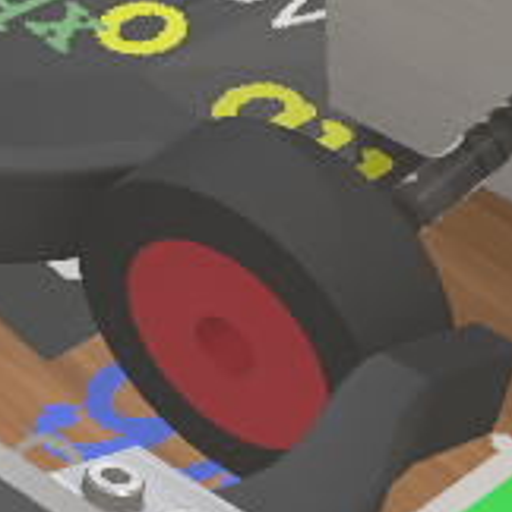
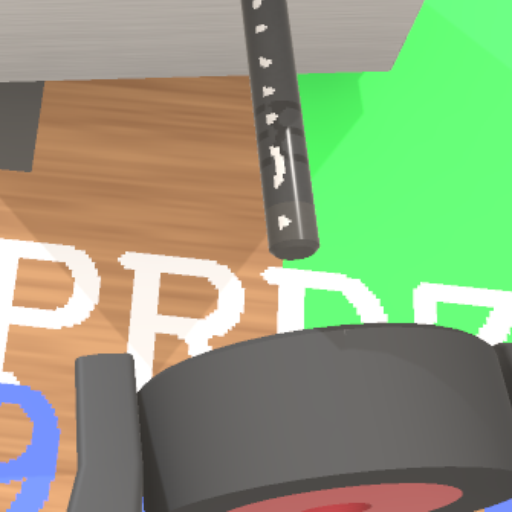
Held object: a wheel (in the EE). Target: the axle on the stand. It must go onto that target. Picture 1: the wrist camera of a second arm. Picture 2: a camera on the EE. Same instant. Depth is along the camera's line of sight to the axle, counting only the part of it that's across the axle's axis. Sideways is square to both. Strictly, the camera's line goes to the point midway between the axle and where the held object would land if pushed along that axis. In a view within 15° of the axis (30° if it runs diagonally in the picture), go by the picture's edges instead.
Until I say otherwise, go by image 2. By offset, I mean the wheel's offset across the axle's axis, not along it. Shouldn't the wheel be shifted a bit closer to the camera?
No

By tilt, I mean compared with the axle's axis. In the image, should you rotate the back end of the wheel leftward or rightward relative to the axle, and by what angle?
Leftward, 3.7°

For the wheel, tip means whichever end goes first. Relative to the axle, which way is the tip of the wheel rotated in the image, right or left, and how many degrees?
Left, 3.7 degrees

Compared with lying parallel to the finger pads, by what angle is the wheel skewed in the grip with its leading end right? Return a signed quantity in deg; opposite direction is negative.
-3.4
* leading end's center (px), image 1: (308, 275)
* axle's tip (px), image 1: (403, 214)
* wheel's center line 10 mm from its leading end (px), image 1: (256, 320)
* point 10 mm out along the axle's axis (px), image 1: (352, 254)
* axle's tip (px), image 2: (295, 253)
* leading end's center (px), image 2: (309, 381)
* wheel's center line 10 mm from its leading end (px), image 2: (325, 462)
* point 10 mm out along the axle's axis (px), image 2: (304, 325)
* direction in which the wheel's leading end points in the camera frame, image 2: [-0.08, -0.87, 0.48]
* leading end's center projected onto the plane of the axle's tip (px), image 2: (293, 248)
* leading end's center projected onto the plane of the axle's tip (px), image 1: (400, 202)
